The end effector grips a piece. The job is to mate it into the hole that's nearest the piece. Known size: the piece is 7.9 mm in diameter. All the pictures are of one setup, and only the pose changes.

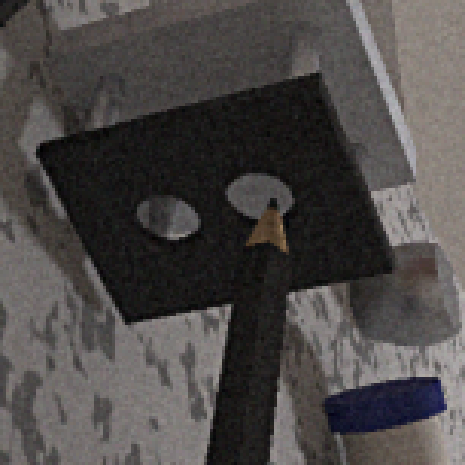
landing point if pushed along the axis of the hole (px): (273, 198)

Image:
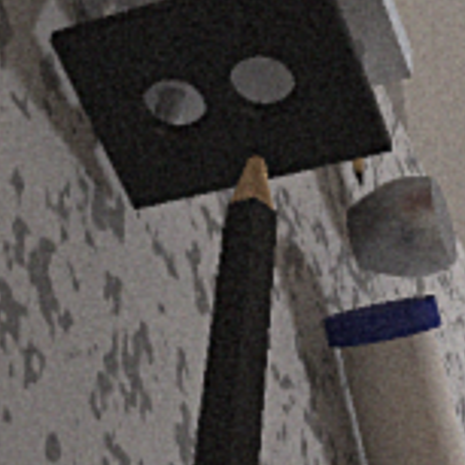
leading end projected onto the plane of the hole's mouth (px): (268, 80)
